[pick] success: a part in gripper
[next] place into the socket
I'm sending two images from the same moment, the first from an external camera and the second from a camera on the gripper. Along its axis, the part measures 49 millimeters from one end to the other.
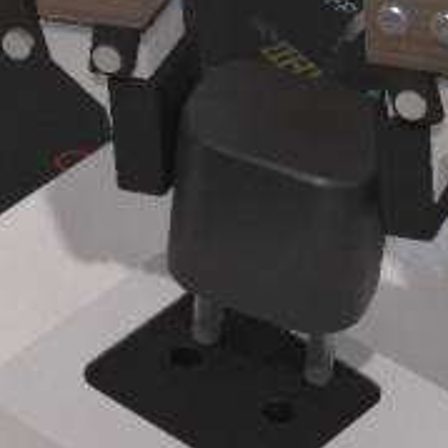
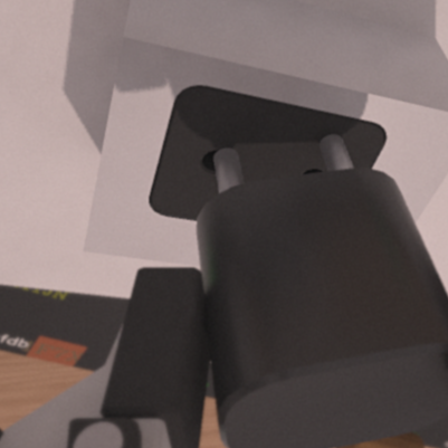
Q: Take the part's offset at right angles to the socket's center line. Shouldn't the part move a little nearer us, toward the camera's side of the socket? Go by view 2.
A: No

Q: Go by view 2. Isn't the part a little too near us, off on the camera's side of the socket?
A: Yes

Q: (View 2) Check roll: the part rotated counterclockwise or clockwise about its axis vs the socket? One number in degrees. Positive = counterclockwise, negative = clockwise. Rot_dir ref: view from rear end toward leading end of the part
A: 19

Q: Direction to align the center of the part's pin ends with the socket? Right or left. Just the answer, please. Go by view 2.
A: left

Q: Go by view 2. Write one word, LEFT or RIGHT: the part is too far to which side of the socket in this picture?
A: RIGHT

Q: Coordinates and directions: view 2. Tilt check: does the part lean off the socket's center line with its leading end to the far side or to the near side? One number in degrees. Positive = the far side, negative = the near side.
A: -3

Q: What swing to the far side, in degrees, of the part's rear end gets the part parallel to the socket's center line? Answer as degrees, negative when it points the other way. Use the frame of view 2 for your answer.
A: -3
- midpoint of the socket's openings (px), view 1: x=232, y=382
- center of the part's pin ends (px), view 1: x=260, y=356
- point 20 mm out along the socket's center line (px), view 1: x=235, y=281
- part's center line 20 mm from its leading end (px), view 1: x=273, y=261
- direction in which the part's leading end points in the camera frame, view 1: [-0.05, 0.85, 0.52]
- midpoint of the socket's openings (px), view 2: x=265, y=171
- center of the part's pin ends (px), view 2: x=278, y=148
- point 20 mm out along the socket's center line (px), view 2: x=275, y=253
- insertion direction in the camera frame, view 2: [-0.11, -0.65, 0.75]
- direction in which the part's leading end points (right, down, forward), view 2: [-0.20, -0.67, 0.72]
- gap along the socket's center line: 1.1 mm
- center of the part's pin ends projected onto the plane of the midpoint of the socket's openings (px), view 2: x=278, y=144
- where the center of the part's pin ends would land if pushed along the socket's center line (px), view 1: x=260, y=362
